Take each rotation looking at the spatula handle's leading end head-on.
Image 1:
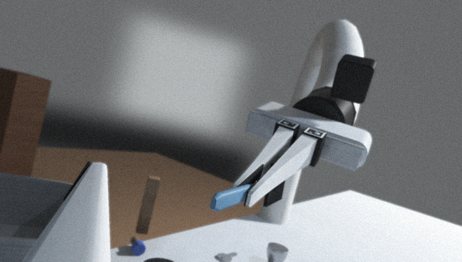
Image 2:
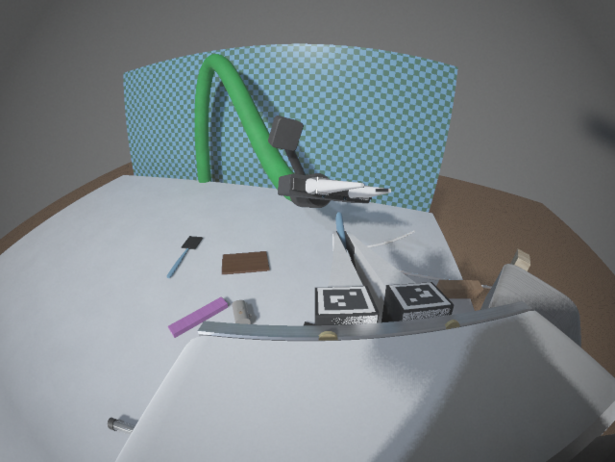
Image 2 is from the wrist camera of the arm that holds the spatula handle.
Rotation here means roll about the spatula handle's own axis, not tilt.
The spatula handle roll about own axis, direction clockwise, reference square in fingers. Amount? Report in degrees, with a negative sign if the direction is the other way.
-9
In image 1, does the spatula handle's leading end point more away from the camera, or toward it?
Toward
